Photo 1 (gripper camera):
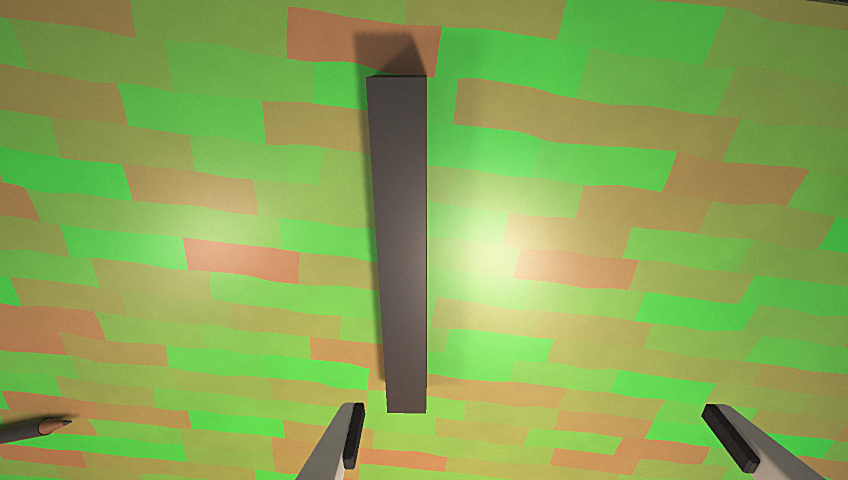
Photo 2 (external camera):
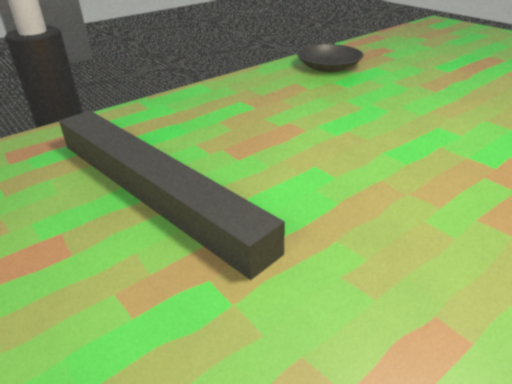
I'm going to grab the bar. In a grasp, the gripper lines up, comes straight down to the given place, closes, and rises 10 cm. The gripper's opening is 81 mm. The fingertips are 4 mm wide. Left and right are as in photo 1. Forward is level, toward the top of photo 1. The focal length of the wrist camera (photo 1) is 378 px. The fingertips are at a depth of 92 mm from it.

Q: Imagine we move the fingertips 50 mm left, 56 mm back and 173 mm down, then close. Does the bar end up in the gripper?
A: Yes

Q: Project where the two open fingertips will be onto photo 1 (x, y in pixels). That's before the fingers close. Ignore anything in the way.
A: (341, 261) and (453, 260)

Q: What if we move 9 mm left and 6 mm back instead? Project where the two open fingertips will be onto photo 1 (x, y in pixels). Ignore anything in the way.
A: (332, 424) and (658, 426)

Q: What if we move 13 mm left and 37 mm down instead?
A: (345, 314) and (589, 313)

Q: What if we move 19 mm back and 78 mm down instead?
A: (396, 294) and (577, 293)

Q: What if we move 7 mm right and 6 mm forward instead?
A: (393, 389) and (740, 390)

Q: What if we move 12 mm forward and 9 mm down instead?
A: (367, 346) and (694, 345)

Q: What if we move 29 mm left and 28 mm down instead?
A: (286, 332) and (547, 331)
